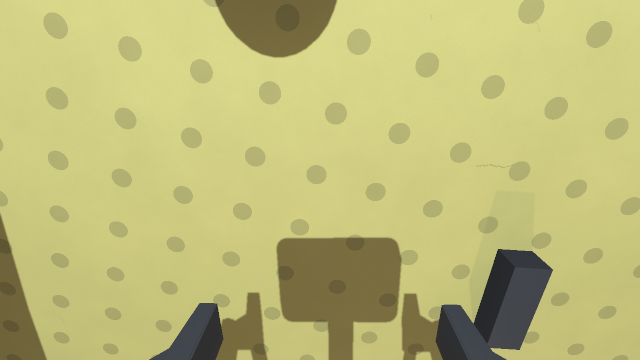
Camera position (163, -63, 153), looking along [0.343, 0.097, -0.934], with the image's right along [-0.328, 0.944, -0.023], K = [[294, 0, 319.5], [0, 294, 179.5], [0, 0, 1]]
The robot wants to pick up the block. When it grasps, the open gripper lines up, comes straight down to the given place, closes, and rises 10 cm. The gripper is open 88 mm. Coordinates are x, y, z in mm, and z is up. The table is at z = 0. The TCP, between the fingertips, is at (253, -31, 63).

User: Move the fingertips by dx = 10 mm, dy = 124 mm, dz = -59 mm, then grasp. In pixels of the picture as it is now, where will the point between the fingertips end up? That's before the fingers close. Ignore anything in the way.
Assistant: (503, 312)

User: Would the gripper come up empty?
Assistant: No.

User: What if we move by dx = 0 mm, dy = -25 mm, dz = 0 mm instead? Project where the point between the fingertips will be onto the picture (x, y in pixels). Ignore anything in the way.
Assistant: (268, 305)
